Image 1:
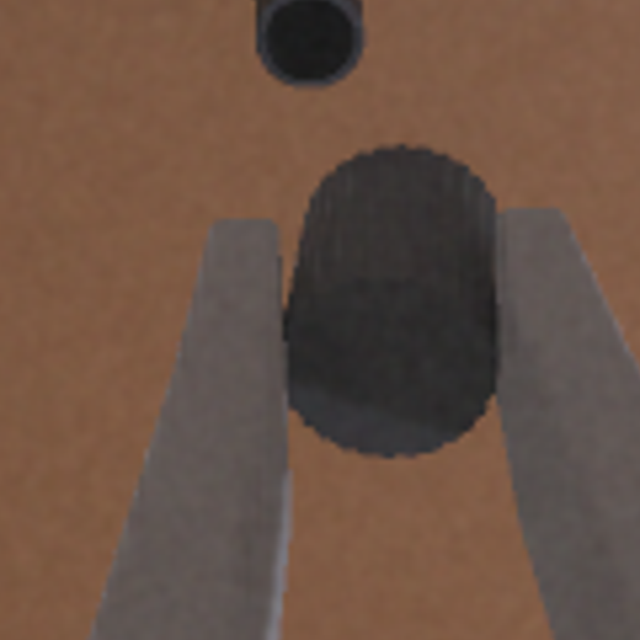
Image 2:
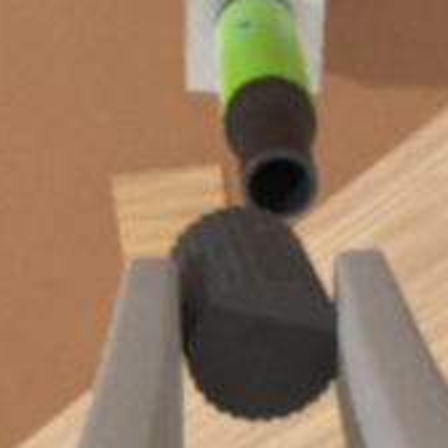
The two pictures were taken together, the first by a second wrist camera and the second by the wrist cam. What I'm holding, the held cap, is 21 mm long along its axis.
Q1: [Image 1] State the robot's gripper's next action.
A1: Swing the held cap's rear end 7° right and 3° to the near side, pivoting on its leading end. Move the held cap 7.2 mm left and 4.9 mm to the near side. Then guide it straight on.
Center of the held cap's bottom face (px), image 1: [403, 233]
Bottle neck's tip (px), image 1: [310, 39]
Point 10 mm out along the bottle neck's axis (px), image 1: [311, 78]
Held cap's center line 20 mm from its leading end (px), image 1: [387, 361]
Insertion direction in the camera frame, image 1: [-0.04, -0.50, 0.86]
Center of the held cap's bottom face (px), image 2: [236, 272]
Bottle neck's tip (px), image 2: [279, 186]
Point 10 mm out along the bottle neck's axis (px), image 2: [284, 216]
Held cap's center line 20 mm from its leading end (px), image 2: [264, 347]
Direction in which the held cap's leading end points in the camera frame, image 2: [-0.16, -0.44, 0.88]
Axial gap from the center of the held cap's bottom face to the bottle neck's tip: 34.3 mm
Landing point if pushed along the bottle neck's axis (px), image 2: [226, 159]
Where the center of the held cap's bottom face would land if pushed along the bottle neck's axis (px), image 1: [384, 77]
